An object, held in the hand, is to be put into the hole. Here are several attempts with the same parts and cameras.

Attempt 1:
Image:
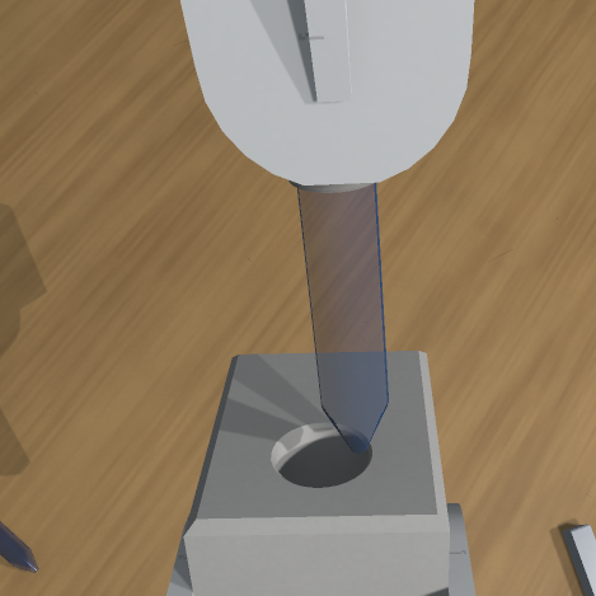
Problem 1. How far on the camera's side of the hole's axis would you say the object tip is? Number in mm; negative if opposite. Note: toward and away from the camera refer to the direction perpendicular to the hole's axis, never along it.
0.3
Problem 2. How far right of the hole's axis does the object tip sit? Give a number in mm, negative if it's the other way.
4.7
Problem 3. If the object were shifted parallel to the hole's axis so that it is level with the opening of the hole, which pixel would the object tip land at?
[359, 453]

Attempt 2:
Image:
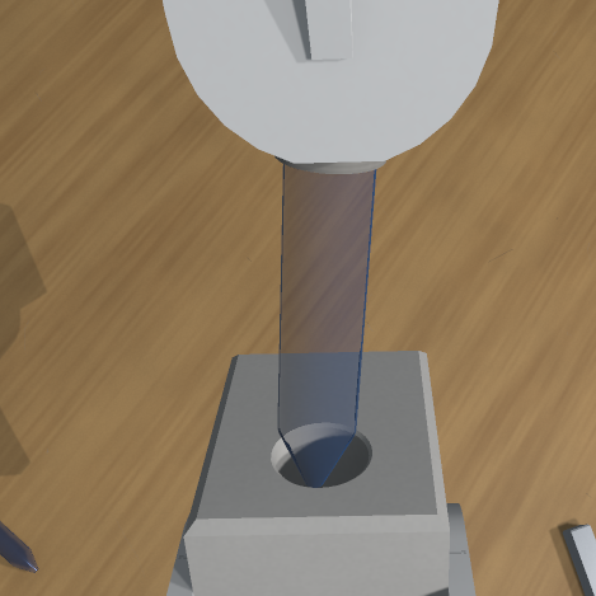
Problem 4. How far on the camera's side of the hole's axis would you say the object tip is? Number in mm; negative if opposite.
12.8
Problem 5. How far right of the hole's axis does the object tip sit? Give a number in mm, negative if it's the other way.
-1.1
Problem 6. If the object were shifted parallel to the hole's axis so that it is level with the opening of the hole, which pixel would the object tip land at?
[317, 526]

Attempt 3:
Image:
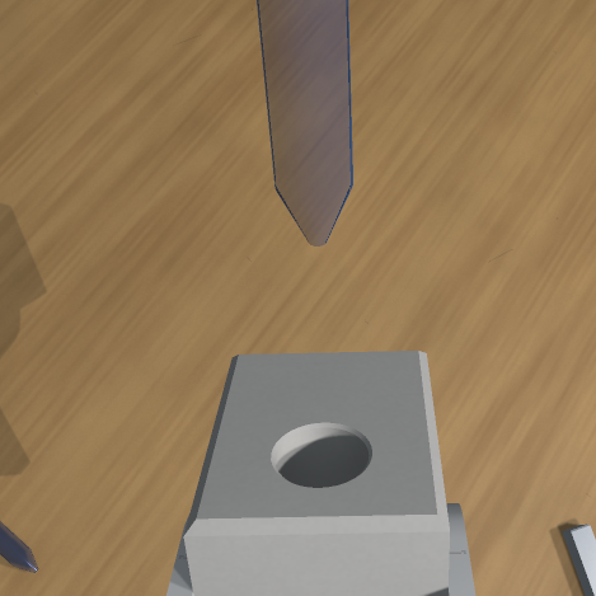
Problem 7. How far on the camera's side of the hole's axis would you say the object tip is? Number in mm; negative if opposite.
-0.7
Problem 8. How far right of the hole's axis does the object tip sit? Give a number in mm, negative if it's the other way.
1.0
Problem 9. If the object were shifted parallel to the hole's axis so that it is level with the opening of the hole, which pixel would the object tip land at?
[329, 449]

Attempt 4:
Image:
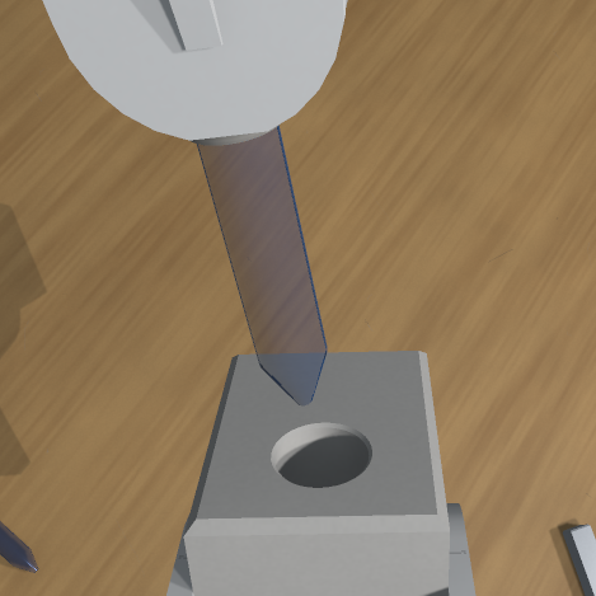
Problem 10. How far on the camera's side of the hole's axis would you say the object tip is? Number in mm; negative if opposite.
-1.2
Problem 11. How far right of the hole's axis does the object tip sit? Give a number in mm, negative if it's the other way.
-1.7
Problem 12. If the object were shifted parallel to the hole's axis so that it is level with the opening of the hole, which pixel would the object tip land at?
[307, 448]

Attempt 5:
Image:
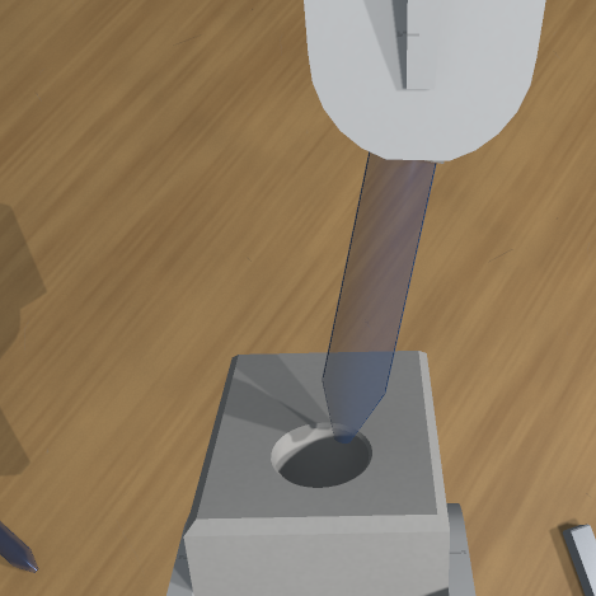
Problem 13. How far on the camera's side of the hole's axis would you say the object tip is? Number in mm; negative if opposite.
-1.7
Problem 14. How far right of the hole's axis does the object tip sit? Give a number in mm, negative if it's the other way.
2.7
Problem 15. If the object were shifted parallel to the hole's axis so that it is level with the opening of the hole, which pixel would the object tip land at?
[342, 443]

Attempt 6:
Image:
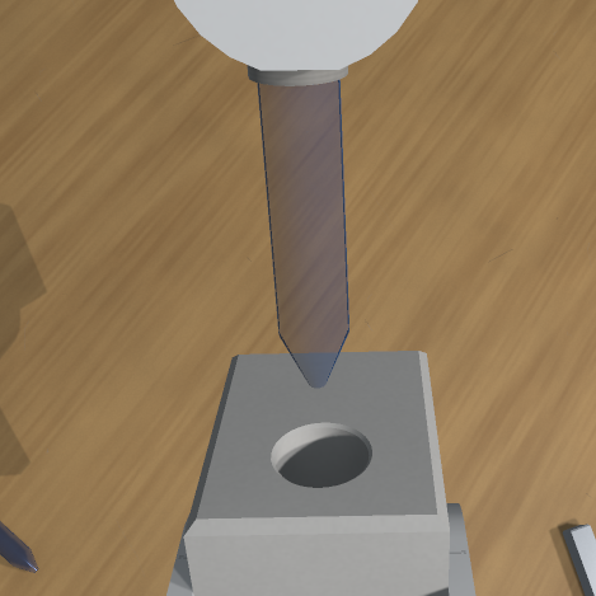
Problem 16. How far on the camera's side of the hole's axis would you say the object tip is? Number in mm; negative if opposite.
0.0
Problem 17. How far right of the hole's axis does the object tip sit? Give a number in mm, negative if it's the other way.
0.0
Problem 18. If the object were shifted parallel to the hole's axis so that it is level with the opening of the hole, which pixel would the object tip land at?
[321, 453]
